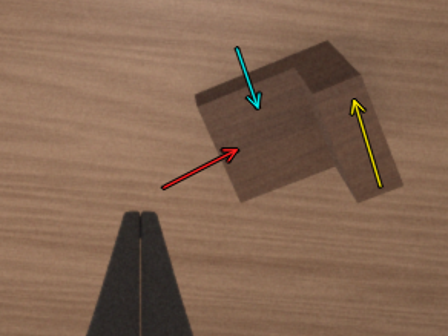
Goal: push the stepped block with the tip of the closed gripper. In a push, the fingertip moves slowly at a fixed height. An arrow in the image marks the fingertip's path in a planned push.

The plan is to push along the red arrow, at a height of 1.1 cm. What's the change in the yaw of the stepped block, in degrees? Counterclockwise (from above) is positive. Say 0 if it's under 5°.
0
